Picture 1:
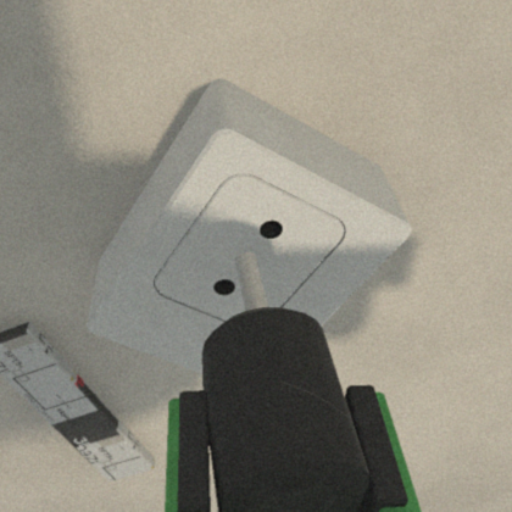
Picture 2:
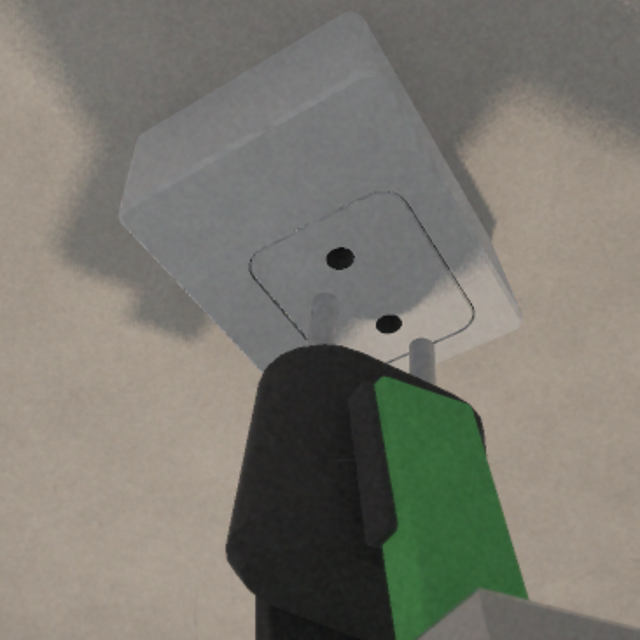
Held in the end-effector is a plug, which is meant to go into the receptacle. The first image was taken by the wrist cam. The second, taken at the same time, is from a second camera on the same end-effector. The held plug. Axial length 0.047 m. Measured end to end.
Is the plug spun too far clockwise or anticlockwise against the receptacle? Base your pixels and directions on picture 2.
anticlockwise
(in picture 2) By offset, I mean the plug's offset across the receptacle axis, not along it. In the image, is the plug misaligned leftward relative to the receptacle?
No
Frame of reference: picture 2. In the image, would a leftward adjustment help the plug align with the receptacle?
Yes
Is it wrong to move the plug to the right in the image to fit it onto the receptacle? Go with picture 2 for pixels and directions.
Yes
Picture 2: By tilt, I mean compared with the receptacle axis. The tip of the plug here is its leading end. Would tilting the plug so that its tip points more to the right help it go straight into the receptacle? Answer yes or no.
no
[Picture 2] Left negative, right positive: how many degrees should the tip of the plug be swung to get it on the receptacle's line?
-10°
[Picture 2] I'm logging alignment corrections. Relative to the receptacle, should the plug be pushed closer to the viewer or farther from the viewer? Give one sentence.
It should be pushed farther from the viewer.
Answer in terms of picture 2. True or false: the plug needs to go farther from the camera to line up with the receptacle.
True
